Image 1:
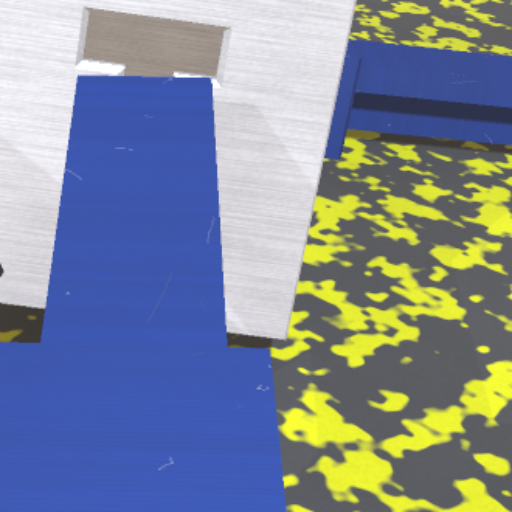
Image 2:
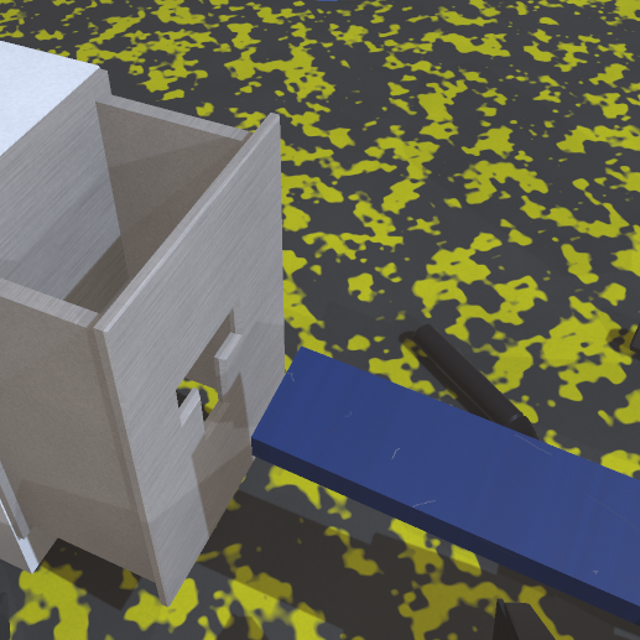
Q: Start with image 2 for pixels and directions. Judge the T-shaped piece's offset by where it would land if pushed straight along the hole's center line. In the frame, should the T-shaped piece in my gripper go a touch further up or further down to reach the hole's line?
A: up

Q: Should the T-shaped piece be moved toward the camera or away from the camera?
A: toward the camera

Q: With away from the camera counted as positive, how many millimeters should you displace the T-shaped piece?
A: -2 mm

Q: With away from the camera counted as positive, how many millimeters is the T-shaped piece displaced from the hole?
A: 2 mm

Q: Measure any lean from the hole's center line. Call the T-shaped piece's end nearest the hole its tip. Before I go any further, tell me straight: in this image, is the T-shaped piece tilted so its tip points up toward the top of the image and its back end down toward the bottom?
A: Yes

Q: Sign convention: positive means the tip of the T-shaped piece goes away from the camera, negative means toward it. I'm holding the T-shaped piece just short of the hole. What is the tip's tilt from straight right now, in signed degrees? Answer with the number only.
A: -3.4
